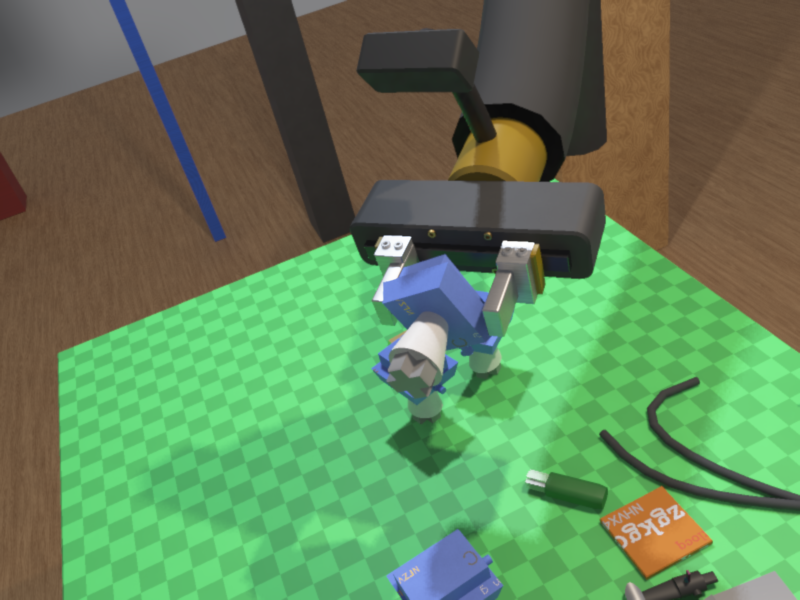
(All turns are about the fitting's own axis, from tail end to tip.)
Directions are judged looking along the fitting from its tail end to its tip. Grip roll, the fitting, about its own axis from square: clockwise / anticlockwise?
clockwise

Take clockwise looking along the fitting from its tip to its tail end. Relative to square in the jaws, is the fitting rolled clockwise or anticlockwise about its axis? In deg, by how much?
anticlockwise, 24°

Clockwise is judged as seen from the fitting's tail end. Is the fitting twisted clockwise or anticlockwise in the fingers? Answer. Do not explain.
clockwise

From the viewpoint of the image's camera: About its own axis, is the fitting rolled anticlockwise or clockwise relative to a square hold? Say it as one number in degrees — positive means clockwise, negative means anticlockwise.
-24
